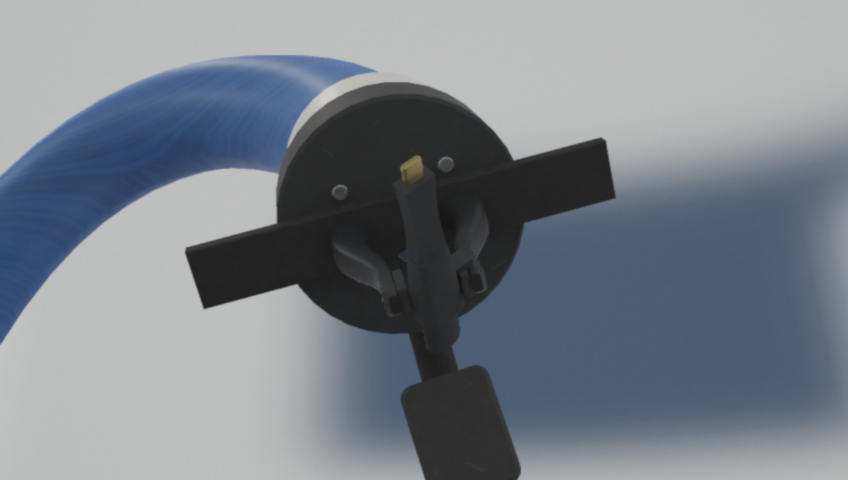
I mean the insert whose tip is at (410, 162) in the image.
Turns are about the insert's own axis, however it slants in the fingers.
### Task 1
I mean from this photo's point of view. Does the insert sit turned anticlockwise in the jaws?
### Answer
Yes
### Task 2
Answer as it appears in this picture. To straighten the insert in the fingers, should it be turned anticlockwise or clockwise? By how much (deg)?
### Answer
Clockwise, 25°
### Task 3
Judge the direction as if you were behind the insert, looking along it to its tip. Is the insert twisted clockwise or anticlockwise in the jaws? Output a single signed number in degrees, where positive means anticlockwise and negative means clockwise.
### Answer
-25
